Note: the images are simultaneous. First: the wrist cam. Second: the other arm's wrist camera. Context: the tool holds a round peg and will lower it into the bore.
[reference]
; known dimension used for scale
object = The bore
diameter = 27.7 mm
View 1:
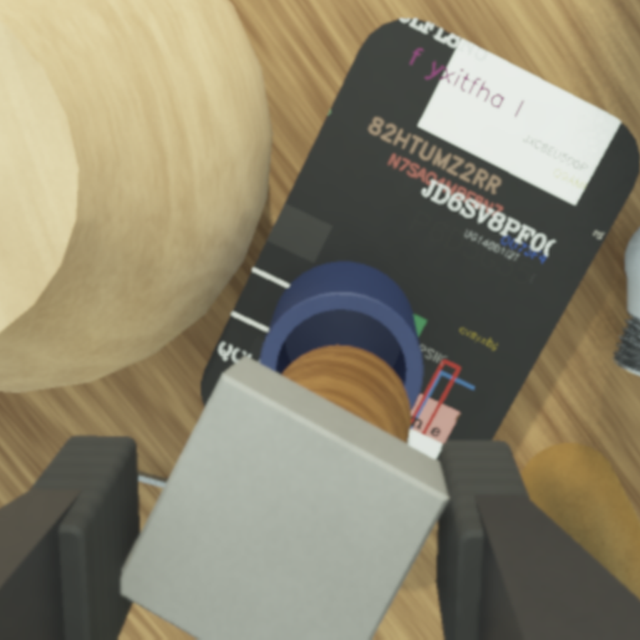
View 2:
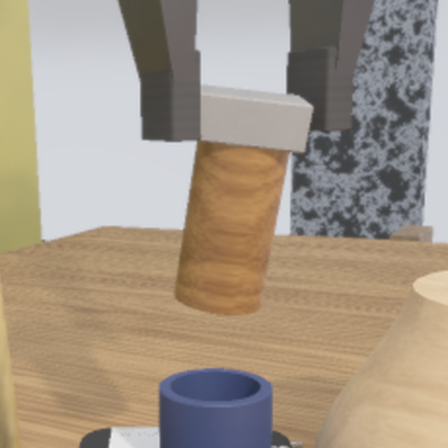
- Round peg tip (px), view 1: (339, 416)
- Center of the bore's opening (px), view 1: (341, 372)
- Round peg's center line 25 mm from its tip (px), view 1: (319, 457)
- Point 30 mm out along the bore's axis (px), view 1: (337, 430)
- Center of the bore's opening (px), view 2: (215, 385)
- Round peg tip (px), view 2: (216, 299)
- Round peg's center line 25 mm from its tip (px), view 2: (230, 217)
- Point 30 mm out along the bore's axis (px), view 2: (214, 290)
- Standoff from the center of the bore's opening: 28 mm
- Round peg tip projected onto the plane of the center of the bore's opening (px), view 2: (216, 387)
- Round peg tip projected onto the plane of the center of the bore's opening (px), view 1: (342, 364)

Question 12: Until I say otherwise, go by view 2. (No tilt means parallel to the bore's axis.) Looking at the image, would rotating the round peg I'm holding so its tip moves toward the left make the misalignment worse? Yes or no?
Yes

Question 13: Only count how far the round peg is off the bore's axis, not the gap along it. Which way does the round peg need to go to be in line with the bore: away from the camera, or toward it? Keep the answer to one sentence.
It needs to go away from the camera.

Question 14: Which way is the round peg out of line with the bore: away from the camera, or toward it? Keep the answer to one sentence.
It is out of line toward the camera.

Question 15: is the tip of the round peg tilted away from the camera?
yes

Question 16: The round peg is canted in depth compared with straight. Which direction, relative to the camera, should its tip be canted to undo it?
Toward the camera

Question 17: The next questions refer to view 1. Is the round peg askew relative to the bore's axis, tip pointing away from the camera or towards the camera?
Away
